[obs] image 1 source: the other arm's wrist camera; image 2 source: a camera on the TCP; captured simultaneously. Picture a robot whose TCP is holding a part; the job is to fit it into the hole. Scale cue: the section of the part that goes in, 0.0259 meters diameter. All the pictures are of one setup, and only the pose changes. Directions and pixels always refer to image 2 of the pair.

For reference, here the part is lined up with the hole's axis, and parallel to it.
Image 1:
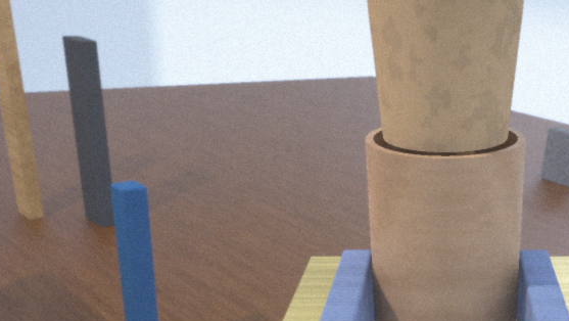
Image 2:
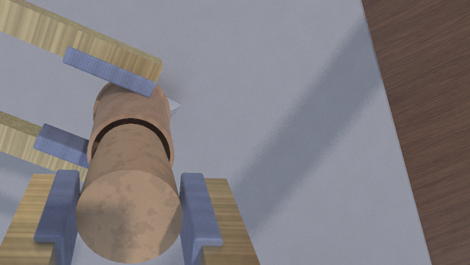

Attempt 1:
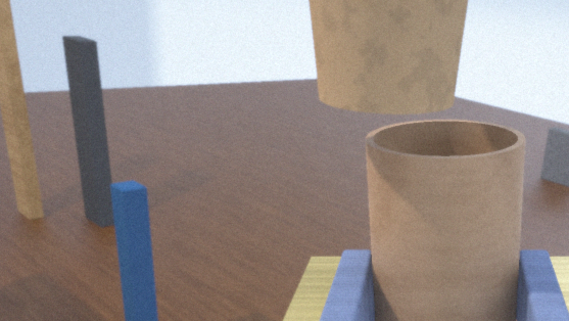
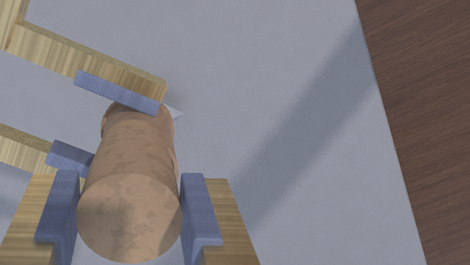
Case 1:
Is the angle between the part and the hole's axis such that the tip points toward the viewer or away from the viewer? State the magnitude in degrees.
3° toward

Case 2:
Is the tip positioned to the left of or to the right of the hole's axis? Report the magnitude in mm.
1 mm left
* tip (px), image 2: (133, 151)
